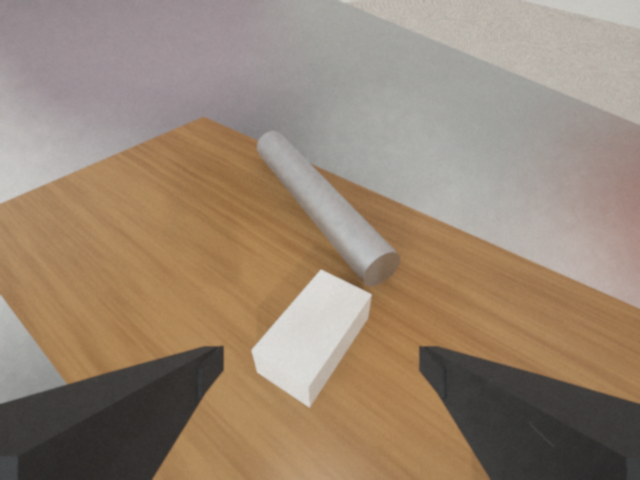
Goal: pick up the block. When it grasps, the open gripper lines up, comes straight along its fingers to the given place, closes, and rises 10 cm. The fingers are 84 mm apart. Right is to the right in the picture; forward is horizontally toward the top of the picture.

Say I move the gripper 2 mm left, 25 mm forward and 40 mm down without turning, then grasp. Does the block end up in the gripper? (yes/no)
yes

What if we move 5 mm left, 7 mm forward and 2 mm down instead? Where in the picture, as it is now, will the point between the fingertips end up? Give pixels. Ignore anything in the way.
(310, 345)

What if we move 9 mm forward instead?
(321, 338)
